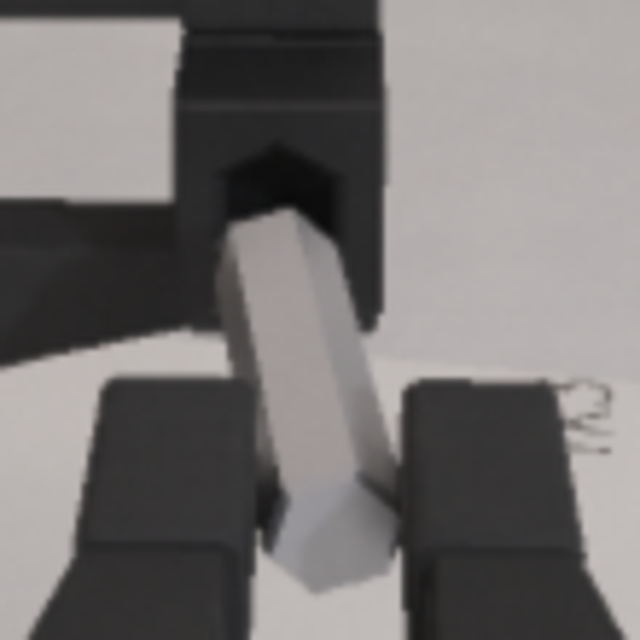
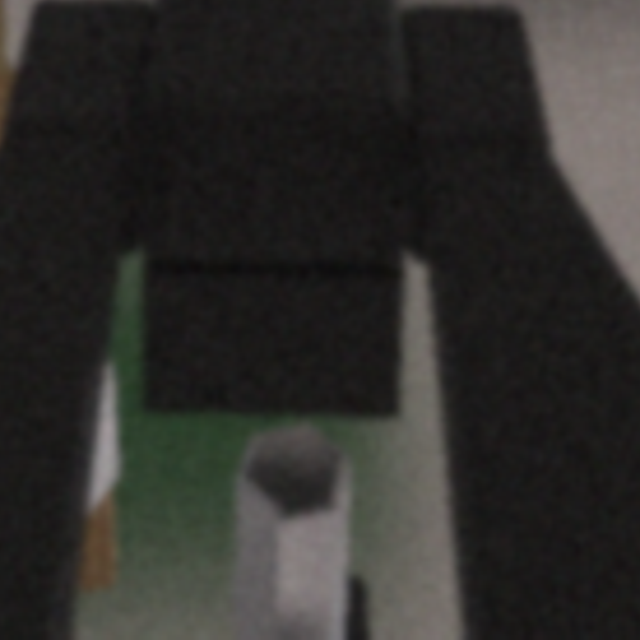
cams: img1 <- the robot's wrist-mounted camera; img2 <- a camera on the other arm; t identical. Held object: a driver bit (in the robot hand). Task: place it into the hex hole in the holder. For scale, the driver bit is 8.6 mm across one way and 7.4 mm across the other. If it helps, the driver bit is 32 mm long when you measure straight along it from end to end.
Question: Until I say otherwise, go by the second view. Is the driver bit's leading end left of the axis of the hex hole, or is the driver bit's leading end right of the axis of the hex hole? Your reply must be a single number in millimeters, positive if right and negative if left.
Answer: 1.7
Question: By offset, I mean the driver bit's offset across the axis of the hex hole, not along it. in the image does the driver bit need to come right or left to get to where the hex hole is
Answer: left
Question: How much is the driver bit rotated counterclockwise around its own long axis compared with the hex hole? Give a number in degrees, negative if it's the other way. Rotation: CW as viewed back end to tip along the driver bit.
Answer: -16
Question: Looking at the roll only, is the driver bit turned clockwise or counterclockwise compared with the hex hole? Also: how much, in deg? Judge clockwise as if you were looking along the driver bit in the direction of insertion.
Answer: 16° clockwise
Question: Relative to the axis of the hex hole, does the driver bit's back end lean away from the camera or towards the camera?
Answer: away
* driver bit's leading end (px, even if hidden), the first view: [274, 260]
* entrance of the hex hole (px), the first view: [278, 212]
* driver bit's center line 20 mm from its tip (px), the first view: [310, 419]
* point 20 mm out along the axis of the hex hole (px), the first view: [271, 353]
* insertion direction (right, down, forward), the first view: [0.03, -0.30, 0.95]
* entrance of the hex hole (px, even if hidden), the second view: [272, 340]
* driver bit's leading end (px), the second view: [294, 466]
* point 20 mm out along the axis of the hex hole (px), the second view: [268, 571]
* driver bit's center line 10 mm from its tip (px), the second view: [291, 563]
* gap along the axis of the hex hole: 10.6 mm
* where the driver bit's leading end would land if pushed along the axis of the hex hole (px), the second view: [296, 341]
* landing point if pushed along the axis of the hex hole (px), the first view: [277, 190]
